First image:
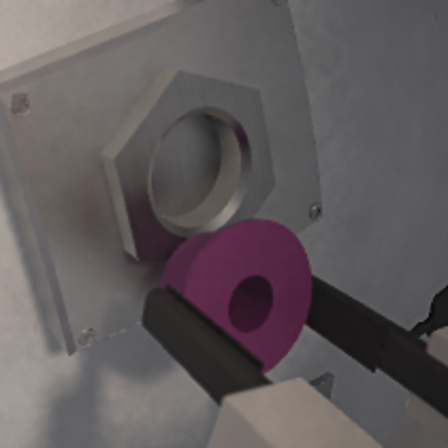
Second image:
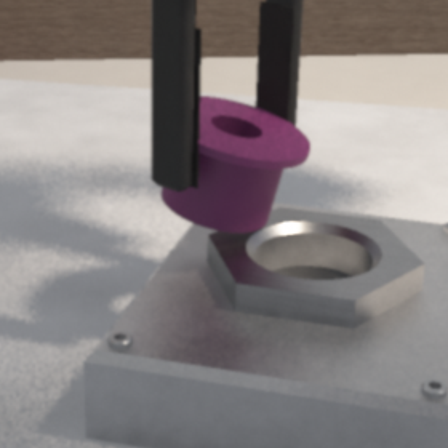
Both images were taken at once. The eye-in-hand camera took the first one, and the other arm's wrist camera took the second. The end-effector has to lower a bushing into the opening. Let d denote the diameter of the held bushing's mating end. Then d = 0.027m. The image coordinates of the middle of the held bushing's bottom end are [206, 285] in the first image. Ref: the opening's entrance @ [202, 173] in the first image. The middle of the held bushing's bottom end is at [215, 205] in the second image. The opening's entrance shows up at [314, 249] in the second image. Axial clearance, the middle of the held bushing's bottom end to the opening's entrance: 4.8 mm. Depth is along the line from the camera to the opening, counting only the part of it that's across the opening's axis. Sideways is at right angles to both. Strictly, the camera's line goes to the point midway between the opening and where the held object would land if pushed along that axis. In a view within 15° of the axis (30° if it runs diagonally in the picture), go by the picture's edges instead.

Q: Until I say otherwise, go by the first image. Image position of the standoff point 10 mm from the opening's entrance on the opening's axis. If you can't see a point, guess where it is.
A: [226, 183]

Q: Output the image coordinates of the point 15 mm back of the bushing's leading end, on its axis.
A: [237, 298]

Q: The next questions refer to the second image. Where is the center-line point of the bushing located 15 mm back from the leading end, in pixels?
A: [230, 149]

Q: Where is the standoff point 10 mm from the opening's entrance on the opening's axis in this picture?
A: [317, 209]

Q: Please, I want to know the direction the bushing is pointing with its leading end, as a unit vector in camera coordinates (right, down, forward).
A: [-0.28, 0.89, 0.37]

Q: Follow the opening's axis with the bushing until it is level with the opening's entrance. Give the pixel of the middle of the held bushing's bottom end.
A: [214, 223]

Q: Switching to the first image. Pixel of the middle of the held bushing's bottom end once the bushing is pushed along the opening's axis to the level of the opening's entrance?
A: [196, 278]

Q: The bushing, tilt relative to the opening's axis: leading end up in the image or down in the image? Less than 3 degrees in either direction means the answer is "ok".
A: Down

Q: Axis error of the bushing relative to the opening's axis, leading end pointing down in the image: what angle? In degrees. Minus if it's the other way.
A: 8

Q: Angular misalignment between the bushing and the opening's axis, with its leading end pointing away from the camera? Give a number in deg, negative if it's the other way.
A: 10

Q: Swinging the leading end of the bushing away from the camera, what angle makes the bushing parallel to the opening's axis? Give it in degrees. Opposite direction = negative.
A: -10

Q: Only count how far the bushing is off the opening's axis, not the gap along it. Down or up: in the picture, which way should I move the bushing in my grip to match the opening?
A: up

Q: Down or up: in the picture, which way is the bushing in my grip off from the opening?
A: down

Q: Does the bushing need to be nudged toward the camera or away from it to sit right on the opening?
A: Toward it

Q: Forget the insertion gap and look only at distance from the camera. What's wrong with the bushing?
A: Too far from the camera.
